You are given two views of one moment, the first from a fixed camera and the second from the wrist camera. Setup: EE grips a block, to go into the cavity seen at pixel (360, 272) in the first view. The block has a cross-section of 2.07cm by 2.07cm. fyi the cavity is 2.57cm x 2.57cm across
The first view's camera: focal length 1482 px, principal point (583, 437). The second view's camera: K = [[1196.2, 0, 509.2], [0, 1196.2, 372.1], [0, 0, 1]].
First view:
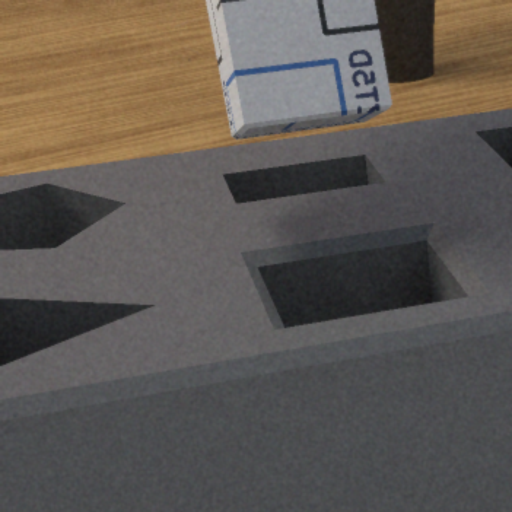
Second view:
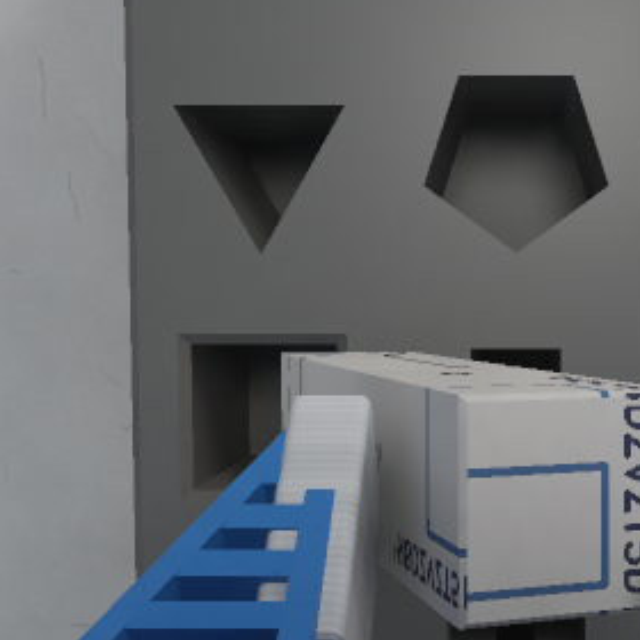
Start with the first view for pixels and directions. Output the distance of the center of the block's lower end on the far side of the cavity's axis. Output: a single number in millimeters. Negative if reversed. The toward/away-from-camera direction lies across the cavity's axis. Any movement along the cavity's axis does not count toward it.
16.3
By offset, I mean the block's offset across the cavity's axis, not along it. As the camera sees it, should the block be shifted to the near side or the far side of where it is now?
the near side
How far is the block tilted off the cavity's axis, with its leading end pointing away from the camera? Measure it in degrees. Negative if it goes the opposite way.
-20.3
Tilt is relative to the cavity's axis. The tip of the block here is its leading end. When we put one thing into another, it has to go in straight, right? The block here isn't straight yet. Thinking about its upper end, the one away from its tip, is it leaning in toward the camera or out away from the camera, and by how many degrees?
Out away from the camera, 20.3 degrees.
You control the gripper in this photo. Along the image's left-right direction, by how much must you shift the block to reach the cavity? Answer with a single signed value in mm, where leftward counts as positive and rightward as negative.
-4.7 mm
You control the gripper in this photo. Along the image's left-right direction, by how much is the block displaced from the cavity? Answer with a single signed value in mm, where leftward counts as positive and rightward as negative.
+4.7 mm
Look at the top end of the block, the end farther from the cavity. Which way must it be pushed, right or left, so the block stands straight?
Right
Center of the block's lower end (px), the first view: (310, 125)
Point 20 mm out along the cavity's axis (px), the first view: (345, 135)
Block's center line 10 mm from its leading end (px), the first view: (297, 55)
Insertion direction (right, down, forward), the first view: [0.03, 0.87, 0.48]
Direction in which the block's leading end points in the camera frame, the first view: [0.15, 0.97, 0.16]
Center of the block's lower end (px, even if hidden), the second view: (345, 416)
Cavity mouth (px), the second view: (263, 418)
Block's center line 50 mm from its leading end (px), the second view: (438, 454)
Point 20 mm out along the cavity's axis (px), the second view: (237, 431)
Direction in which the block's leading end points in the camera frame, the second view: [-0.35, -0.06, 0.93]
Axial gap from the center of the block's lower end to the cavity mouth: 17.0 mm
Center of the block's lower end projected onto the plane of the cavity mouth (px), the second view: (359, 407)
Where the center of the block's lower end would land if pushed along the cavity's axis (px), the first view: (323, 234)
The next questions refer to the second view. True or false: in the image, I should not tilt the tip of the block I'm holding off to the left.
True
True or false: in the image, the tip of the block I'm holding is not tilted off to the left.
False
